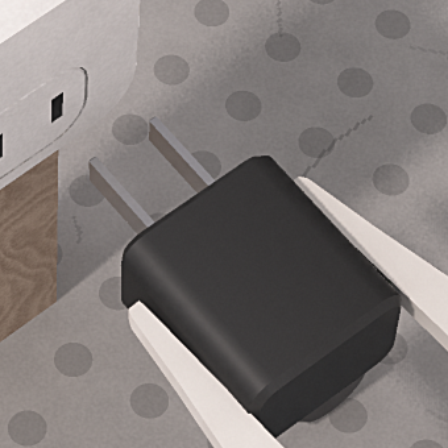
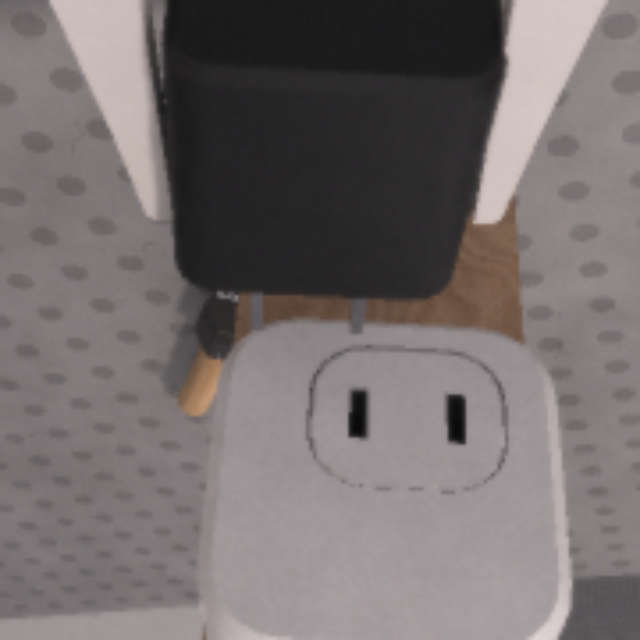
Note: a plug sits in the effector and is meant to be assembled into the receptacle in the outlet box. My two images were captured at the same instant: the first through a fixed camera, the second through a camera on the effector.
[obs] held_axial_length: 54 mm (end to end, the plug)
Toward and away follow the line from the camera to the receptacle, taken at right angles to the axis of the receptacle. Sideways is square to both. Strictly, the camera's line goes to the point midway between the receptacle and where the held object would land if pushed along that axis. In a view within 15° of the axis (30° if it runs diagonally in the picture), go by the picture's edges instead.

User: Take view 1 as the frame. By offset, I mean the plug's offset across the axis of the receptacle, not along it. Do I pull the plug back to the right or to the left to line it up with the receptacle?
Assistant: left
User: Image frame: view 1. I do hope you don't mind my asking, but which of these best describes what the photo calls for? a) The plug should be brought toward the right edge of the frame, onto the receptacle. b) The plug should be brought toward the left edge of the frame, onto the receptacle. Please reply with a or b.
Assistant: b
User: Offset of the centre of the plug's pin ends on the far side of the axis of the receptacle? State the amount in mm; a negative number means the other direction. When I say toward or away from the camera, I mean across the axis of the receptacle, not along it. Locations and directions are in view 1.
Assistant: 14.3
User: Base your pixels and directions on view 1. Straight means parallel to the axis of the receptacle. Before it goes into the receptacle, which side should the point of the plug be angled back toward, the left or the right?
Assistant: It should be angled back toward the left.
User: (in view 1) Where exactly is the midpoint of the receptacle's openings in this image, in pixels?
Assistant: x=27, y=128
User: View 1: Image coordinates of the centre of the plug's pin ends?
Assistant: x=121, y=146
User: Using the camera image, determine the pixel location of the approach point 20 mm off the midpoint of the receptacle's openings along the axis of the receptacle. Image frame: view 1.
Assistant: x=105, y=210
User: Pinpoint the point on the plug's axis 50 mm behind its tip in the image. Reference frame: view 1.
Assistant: x=313, y=360
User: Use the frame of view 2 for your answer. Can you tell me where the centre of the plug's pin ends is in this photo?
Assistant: x=306, y=313
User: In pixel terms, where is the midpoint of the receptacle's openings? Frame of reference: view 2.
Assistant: x=407, y=415
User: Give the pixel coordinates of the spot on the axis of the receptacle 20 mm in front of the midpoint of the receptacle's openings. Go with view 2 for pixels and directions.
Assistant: x=422, y=333
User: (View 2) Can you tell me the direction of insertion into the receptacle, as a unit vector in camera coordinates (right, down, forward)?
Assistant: [-0.03, 0.59, 0.81]
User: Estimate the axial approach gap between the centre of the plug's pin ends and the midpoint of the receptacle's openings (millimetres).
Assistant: 8.0 mm
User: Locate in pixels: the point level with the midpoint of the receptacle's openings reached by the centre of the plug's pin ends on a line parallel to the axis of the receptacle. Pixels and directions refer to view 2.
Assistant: x=305, y=345
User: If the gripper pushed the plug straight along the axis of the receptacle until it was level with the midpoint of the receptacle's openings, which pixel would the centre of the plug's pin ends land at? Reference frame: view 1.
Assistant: x=91, y=115
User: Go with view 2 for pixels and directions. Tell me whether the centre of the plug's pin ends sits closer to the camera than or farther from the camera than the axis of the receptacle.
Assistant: Farther
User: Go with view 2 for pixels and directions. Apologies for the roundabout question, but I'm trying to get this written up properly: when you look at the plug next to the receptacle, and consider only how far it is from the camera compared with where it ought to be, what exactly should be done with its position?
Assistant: Move it closer to the camera
